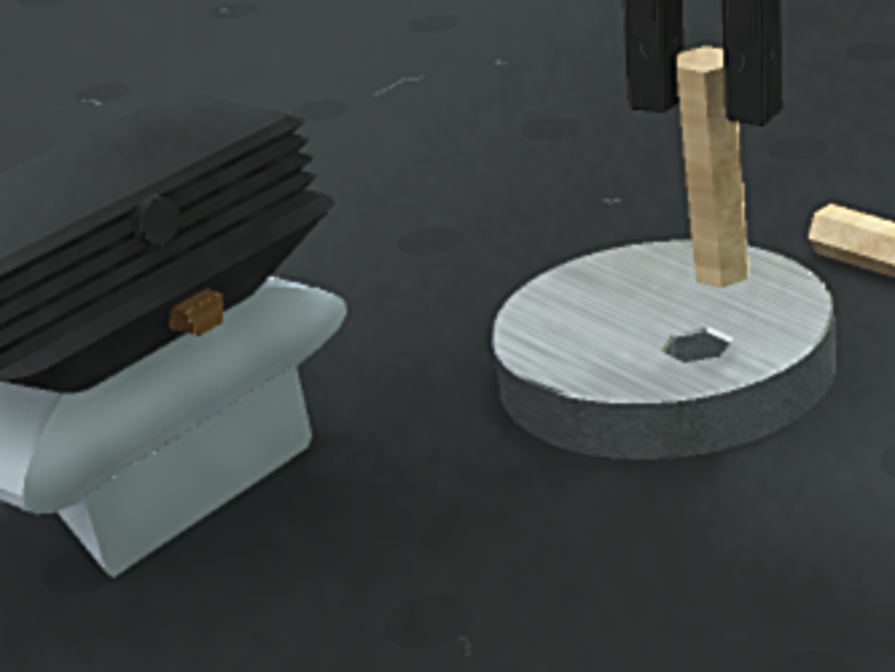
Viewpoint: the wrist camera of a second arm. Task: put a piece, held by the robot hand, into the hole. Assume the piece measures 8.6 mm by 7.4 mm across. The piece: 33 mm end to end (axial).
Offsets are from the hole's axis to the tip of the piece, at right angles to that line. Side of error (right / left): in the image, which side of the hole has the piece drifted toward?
Right
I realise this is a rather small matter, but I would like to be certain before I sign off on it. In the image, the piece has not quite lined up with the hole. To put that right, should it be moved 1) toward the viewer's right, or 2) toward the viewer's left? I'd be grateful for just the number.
2
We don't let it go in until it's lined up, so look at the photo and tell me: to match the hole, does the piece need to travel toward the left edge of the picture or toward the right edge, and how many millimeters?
Toward the left edge, 4.7 mm
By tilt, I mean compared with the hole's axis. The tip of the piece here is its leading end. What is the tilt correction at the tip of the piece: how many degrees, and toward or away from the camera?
3° toward the camera
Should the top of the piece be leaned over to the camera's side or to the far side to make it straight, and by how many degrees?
To the far side, 3 degrees.
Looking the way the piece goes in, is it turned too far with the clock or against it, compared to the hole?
Against it
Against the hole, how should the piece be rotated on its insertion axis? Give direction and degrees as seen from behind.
Clockwise 15°
